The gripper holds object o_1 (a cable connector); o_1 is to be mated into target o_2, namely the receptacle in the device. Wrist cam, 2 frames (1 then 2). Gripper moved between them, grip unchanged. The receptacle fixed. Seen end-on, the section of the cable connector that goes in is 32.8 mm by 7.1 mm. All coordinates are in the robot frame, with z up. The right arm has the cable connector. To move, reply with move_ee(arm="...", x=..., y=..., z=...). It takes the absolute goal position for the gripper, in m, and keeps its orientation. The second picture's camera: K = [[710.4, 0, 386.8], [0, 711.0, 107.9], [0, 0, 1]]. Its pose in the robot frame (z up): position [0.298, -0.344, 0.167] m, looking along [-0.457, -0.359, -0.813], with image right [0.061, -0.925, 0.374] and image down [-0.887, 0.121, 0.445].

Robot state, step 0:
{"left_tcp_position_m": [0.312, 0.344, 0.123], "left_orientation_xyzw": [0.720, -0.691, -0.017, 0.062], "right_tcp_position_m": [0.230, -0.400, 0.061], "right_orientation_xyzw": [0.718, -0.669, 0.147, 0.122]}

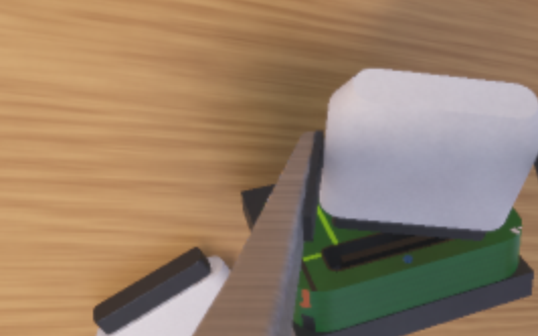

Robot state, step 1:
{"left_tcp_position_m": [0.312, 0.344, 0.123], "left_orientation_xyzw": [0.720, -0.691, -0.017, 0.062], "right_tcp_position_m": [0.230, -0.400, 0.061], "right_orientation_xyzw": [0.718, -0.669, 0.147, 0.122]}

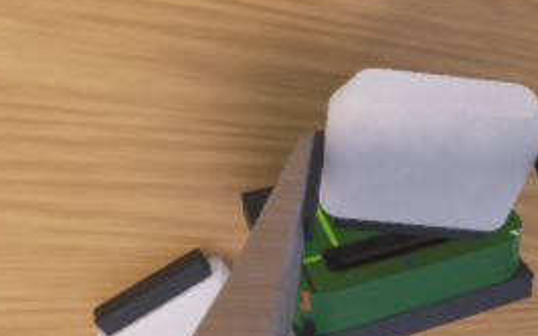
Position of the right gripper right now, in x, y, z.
[0.230, -0.400, 0.061]
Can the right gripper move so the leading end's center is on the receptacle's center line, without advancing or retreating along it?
move_ee(arm="right", x=0.230, y=-0.399, z=0.055)
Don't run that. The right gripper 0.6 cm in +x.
move_ee(arm="right", x=0.236, y=-0.400, z=0.061)
